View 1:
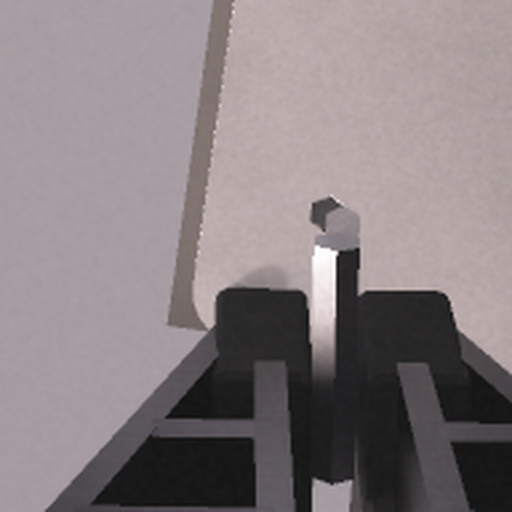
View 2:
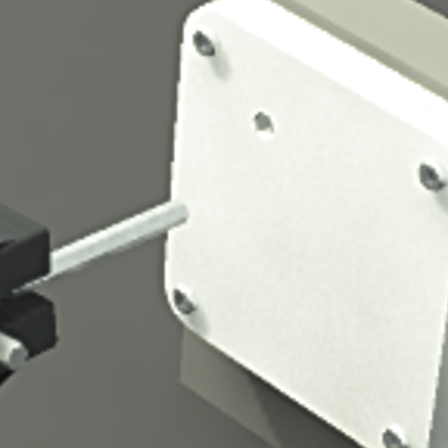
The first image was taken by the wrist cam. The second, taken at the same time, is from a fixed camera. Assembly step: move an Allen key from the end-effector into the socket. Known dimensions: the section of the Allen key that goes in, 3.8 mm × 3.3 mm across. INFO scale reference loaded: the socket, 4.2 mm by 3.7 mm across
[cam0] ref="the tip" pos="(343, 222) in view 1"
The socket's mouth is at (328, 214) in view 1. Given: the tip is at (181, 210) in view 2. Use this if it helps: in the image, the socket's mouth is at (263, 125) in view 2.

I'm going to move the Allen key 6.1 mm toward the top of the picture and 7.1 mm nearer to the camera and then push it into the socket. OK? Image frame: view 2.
No. That move goes the wrong way. Swing the Allen key's back end 3 degrees further from the camera, pivoting on its tip. Twist it 7 degrees clockwise, as seen from its back end. Shift the Allen key 6.1 mm toward the top of the picture and 7.1 mm further from the camera. Then guide it straight in.
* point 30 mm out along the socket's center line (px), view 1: (334, 329)
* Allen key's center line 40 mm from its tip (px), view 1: (334, 410)
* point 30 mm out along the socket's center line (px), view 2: (112, 195)
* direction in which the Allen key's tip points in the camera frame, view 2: [0.80, -0.35, 0.49]
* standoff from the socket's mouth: 25.3 mm
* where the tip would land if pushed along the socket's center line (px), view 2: (308, 150)
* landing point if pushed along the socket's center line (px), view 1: (336, 137)
